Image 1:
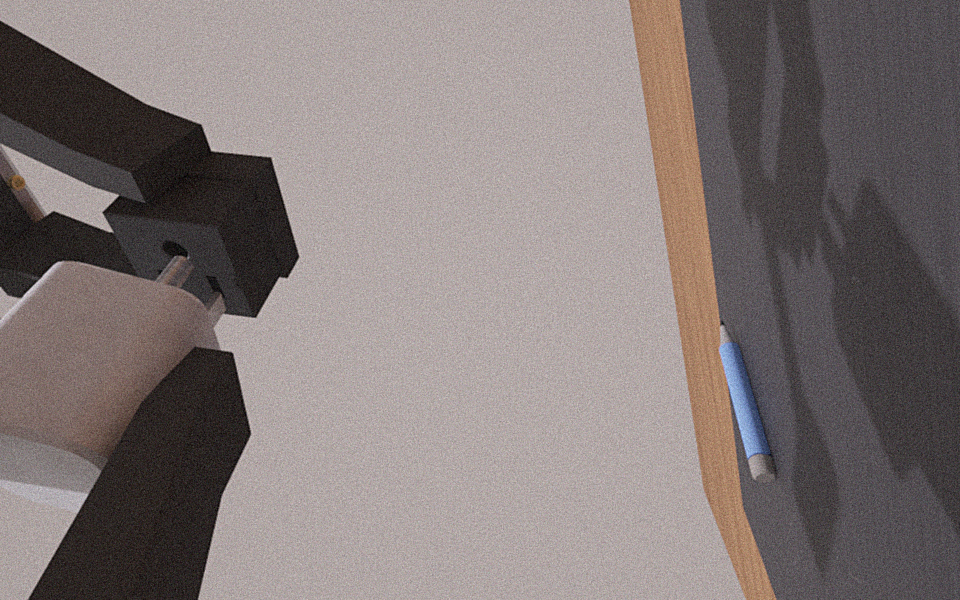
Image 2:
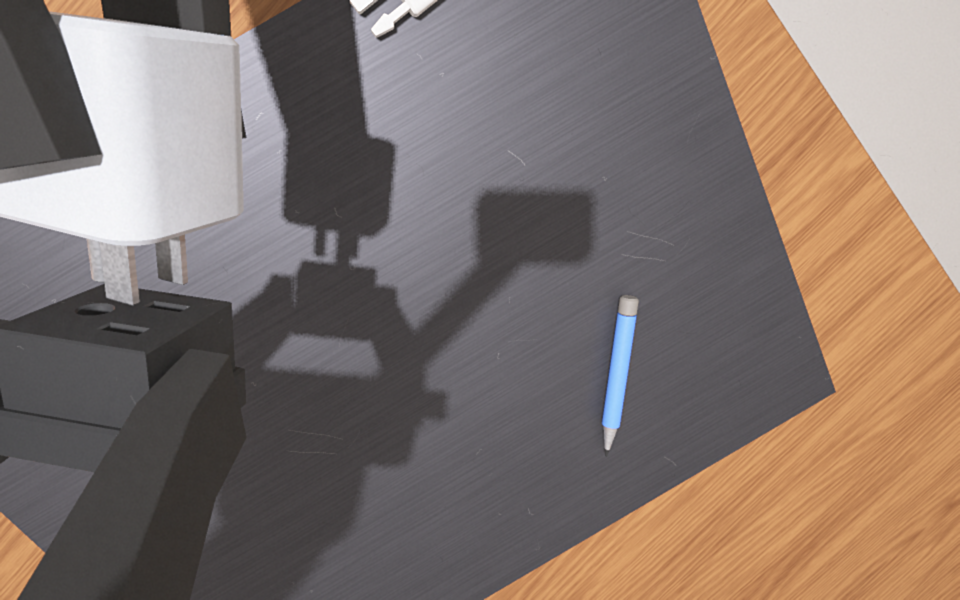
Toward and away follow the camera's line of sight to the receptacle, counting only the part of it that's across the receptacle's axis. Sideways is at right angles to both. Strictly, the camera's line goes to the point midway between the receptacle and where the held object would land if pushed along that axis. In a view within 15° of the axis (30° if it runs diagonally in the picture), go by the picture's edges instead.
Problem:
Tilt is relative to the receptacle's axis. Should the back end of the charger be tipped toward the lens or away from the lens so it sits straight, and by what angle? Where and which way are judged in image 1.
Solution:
Toward the lens, 3°
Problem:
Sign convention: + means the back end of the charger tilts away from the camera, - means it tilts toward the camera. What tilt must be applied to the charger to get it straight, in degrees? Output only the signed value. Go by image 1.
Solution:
-3
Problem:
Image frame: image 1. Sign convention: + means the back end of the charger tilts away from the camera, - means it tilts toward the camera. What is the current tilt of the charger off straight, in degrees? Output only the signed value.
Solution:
+3
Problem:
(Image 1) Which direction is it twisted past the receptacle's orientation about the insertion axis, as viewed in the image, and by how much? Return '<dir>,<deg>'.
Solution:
clockwise,9
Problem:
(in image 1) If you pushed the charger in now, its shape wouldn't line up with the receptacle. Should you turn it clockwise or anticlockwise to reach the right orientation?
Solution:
Turn it anticlockwise.
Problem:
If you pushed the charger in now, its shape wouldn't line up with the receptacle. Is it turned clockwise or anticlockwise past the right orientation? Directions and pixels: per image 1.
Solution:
It's turned clockwise past it.
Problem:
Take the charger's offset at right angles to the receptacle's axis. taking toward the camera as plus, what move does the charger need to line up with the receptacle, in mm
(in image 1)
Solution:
-4.3 mm
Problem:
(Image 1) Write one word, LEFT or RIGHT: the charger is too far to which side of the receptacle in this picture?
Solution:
RIGHT
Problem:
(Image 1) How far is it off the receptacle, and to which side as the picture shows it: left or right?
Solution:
2.5 mm to the right
